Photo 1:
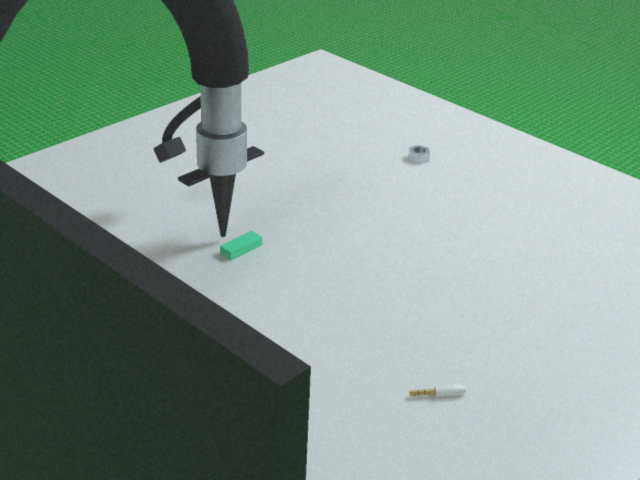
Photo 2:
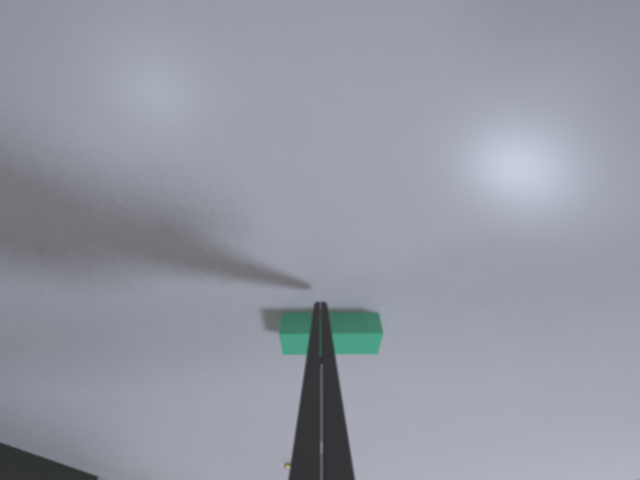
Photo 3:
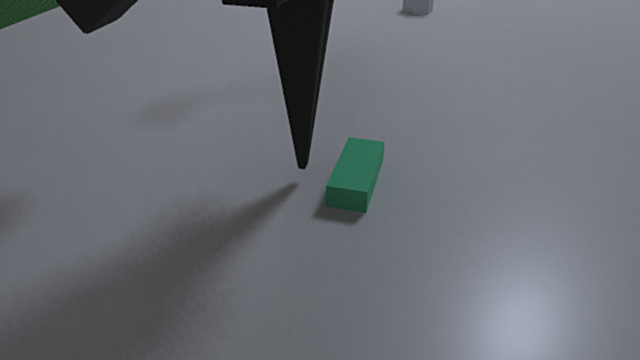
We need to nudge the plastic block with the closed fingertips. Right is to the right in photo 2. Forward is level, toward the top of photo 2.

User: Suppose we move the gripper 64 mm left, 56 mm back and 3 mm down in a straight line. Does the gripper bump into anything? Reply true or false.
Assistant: true
